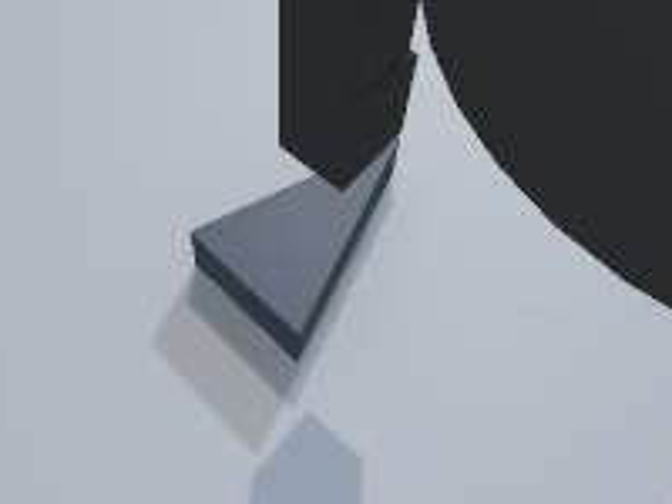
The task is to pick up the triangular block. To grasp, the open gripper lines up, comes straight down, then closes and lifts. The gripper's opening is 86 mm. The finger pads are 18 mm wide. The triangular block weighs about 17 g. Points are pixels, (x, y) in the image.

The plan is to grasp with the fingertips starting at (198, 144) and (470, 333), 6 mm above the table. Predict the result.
It's held firmly, and lifts cleanly.
